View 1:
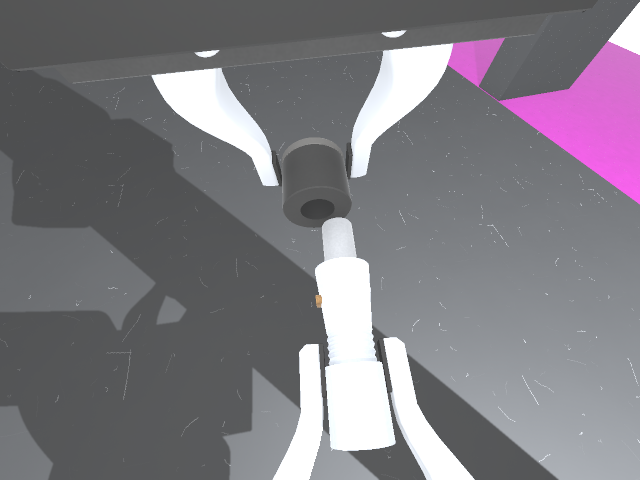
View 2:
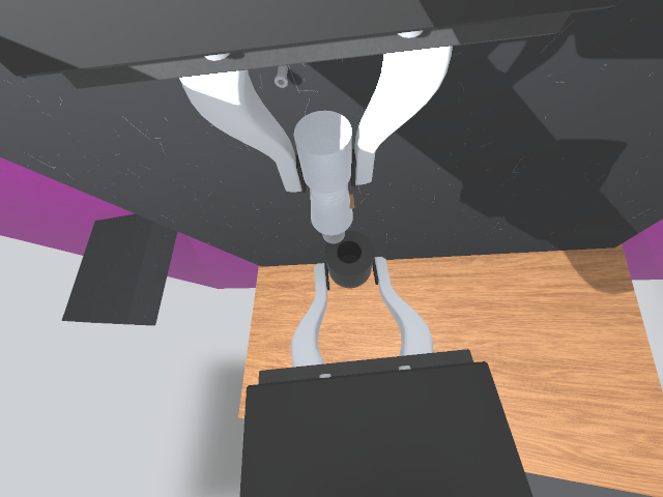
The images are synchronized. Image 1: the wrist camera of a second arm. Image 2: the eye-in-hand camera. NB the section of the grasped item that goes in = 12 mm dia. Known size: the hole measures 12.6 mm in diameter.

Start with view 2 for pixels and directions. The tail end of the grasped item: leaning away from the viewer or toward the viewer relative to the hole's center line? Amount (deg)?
1° toward
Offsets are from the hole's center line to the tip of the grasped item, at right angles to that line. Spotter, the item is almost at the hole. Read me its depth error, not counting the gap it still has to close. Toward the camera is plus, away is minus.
-10.9 mm
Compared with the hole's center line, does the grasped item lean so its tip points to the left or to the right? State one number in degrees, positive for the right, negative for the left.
-1
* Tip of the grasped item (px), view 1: x=336, y=225
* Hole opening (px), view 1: x=317, y=209
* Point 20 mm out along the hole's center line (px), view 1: x=322, y=259
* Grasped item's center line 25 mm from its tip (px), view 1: x=343, y=284
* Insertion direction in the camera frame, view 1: [-0.09, -0.87, 0.49]
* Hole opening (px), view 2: x=349, y=252
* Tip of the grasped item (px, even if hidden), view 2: x=333, y=233
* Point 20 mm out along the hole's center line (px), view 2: x=348, y=235
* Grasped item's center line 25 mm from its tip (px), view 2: x=331, y=209
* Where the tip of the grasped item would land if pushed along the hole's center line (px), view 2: x=333, y=234
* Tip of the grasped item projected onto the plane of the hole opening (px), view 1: x=336, y=224
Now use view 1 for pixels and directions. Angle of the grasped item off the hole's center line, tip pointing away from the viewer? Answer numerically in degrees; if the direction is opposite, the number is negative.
1
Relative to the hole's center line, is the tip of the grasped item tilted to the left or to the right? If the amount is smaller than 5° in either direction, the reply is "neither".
neither
